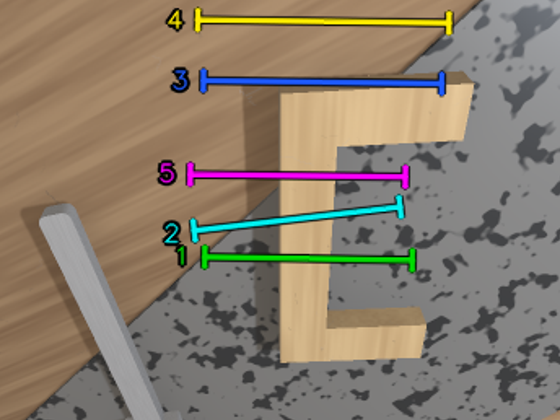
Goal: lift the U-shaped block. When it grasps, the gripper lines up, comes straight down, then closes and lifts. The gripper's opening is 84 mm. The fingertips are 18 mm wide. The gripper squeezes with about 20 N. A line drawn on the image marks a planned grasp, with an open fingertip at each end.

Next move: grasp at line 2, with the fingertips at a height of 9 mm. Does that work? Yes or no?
Yes
